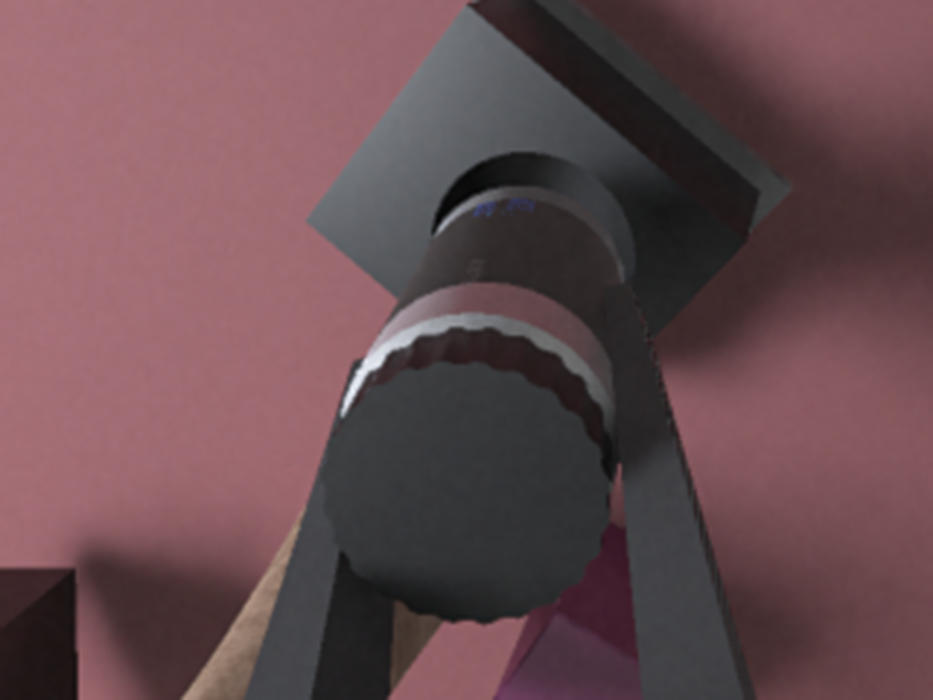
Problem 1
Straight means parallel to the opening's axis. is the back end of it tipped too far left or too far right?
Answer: right
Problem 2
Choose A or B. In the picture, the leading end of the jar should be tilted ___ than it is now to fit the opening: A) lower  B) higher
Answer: B
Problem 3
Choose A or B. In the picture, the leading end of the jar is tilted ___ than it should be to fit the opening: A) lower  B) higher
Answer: A
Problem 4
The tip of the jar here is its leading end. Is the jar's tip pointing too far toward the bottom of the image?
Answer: Yes
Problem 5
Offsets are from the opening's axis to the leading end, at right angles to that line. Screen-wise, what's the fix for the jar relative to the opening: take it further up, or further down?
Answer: Take it further up on the screen.
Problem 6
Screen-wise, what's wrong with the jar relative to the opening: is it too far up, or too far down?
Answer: It's too far down on the screen.
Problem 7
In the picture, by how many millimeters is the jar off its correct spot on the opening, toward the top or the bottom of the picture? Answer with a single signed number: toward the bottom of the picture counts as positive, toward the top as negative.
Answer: +2.3 mm
